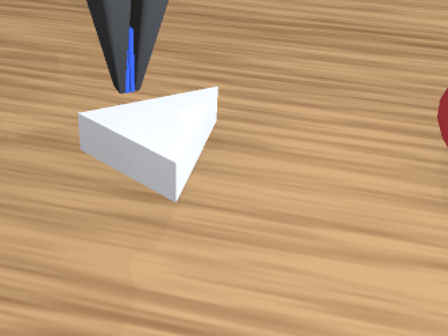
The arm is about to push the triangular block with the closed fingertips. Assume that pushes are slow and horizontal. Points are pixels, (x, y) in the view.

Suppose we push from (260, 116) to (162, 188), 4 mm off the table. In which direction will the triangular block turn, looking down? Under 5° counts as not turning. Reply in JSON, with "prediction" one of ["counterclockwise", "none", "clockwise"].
{"prediction": "clockwise"}

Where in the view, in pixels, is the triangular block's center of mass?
(158, 137)
